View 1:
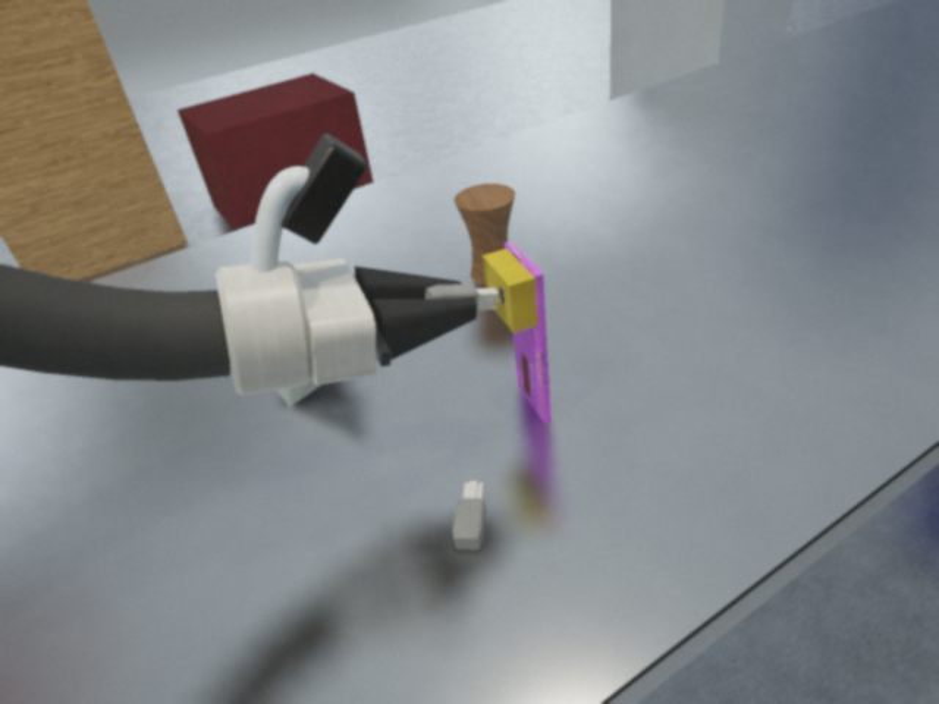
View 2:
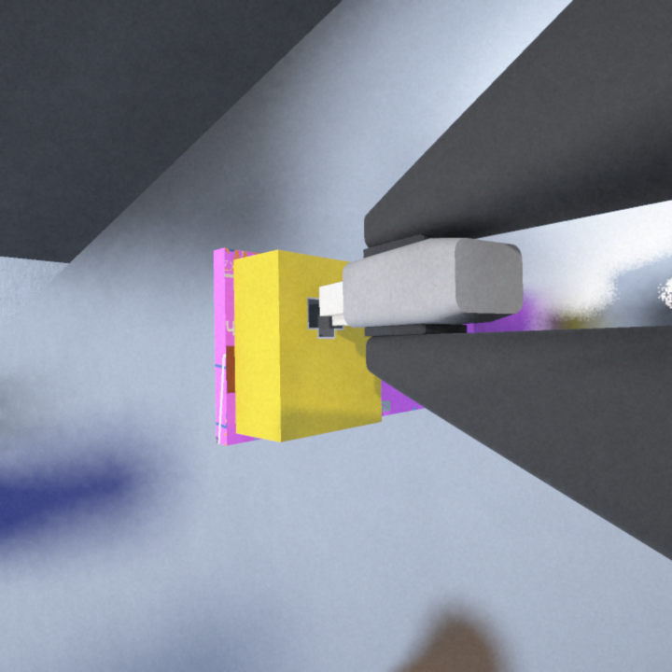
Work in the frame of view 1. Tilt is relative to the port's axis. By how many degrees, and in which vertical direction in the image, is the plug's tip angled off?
13° down
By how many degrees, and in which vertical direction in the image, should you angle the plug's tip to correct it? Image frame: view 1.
13° up
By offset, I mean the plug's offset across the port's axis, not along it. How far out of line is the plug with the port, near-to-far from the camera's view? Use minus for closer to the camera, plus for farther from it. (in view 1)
-3 mm
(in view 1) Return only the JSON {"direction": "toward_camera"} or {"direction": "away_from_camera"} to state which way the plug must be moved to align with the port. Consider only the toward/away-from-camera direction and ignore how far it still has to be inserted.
{"direction": "away_from_camera"}
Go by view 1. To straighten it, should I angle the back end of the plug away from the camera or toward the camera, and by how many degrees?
Away from the camera, 9 degrees
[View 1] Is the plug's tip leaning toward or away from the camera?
It's leaning away from the camera.
